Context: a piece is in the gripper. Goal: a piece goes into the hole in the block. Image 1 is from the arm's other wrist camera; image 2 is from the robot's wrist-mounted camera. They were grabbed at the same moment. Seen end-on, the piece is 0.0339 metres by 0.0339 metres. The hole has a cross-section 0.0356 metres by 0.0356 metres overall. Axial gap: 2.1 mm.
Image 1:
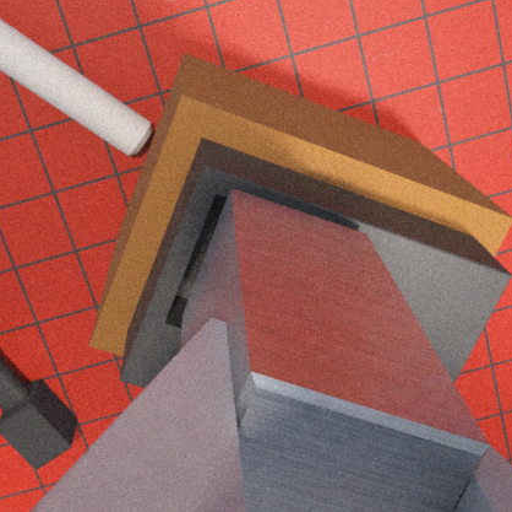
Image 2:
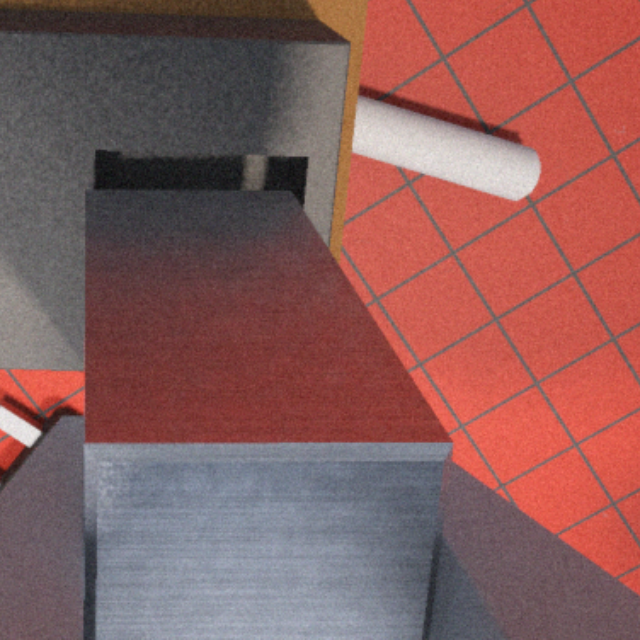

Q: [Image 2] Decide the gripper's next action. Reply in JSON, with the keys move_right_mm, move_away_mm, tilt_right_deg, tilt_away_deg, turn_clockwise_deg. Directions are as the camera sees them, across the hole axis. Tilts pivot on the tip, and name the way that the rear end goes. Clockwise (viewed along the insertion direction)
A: {"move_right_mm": 2.9, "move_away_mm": -4.1, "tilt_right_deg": -1, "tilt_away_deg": 0, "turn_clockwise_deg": 1}

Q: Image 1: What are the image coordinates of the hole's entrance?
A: (258, 283)

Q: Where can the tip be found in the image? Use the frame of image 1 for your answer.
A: (273, 272)

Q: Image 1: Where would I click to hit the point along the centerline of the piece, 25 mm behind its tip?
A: (283, 323)

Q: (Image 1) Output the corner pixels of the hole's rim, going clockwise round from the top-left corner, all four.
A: (215, 194), (353, 242), (296, 365), (164, 323)

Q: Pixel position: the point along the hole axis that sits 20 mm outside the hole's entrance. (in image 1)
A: (266, 323)

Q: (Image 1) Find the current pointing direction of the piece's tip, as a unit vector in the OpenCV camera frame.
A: [-0.02, -0.29, 0.96]

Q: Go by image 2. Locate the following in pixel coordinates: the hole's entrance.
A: (195, 253)

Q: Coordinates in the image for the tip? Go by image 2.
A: (184, 282)

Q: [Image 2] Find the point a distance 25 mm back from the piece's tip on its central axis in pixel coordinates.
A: (200, 348)

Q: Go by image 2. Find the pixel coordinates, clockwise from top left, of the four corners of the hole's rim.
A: (95, 149), (308, 156), (290, 350), (89, 344)

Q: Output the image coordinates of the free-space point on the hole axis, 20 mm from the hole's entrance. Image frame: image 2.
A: (206, 300)

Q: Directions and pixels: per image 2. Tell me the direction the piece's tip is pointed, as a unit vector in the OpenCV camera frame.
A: [-0.02, -0.29, 0.96]

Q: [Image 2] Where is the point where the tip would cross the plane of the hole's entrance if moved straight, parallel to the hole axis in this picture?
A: (183, 278)

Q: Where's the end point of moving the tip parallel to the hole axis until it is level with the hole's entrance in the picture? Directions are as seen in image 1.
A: (272, 269)
